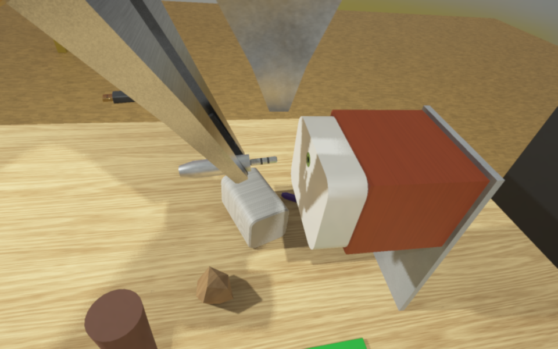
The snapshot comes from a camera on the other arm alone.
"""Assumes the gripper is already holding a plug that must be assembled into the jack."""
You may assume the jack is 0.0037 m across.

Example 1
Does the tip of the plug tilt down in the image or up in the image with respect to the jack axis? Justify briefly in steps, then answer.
Tip at [277, 159]
30 mm back along its center line: [218, 166]
If it were straight, that would be at [217, 160]
The difference has a component of 5.8 px down in the image
At about 1.99 px/mm, that's 5.8 / 1.99 = 2.9 mm
Its rear end leans asin(2.9 / 30) = 6° that way, so its tip points up in the image
Answer: Up

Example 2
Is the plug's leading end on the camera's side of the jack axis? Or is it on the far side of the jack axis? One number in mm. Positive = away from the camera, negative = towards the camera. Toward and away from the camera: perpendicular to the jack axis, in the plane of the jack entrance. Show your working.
Tip at [277, 159], jack at [308, 159]
Gap along the axis ≈ 17.0 mm
Pushed straight in, it lands at [308, 158]
Its miss has a component of 0.6 px towards the camera
Scale that way ≈ 0.52 px/mm
Offset = 0.6 / 0.52 = 1.2 mm
Answer: -1.2

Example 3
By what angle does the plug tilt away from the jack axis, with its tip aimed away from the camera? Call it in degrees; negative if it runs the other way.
-4

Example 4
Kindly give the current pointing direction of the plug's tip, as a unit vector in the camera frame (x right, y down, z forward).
[0.99, -0.13, 0.10]

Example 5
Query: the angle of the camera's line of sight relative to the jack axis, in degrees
74°

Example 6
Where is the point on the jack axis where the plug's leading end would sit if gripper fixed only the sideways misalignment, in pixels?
[276, 160]
